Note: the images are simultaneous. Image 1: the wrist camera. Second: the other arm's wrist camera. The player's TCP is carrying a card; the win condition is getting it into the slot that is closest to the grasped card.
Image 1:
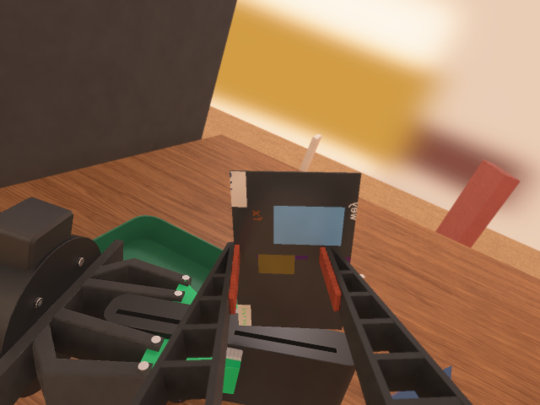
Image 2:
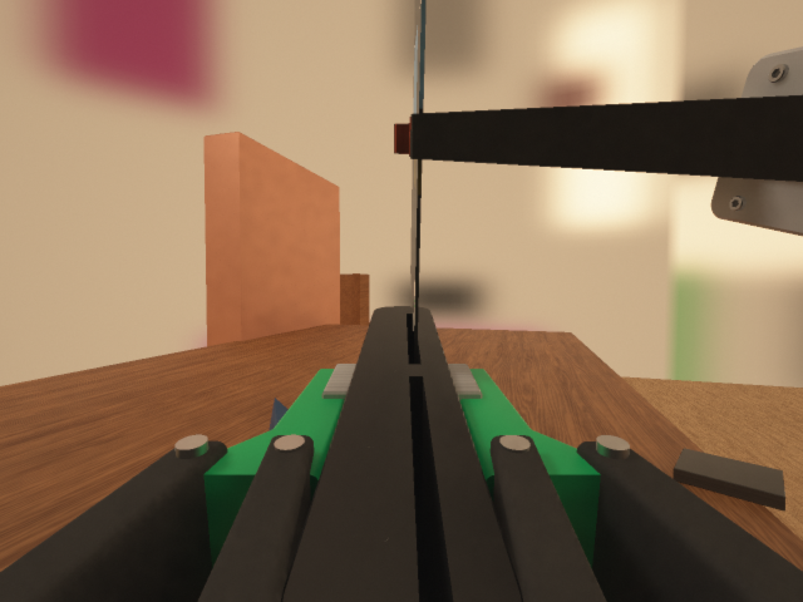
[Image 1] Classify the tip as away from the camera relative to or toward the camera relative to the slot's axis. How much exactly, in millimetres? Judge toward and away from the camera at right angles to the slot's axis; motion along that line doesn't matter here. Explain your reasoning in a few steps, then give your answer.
Image 1: tip at (289, 327), slot at (285, 341)
Image 2: tip at (413, 298), slot at (412, 333)
Let g be the gap along the axis, d the offset away from image 1's camera, and s the offset to the right in image 1
s ≈ 0.1 mm
In image 1 it looks 7.4 mm out along the axis: 0.69 g + 0.72 d = 7.4
In image 2 it looks 0.3 mm across the axis (right is positive): -0.98 d + 0.17 s = 0.3
Solving: g = 11.0 mm, d = -0.3 mm
So: 0.3 mm toward

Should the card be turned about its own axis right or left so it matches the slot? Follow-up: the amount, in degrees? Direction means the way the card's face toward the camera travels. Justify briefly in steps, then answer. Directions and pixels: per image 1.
Across its tip, its midline runs from (241, 325) to (339, 329)
Matched to the slot, that would run from (241, 325) to (339, 329)
So it's rolled about 0°
So: 0 deg

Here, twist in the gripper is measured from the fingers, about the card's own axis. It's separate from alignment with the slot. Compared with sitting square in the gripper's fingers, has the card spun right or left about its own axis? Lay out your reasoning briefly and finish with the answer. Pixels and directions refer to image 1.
Across its tip, its midline runs from (241, 325) to (339, 329)
Square in the fingers, that would run from (241, 328) to (338, 325)
So it's rolled about 6° left
So: left

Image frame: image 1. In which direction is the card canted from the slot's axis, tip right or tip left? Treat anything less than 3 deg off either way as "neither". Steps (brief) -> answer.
Tip at (289, 327)
50 mm back along its center line: (292, 246)
If it were straight, that would be at (312, 247)
The difference has a component of 19.5 px left
At about 2.19 px/mm, that's 19.5 / 2.19 = 8.9 mm
Its rear end leans asin(8.9 / 50) = 10° that way, so its tip points right
So: right
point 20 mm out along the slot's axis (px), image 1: (293, 313)
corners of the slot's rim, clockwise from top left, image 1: (235, 330), (336, 348), (336, 353), (234, 334)
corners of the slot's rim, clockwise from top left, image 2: (406, 313), (414, 313), (421, 364), (408, 364)
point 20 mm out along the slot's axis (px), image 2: (412, 269)
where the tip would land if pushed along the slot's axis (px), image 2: (413, 333)
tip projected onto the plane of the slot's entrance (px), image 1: (285, 342)
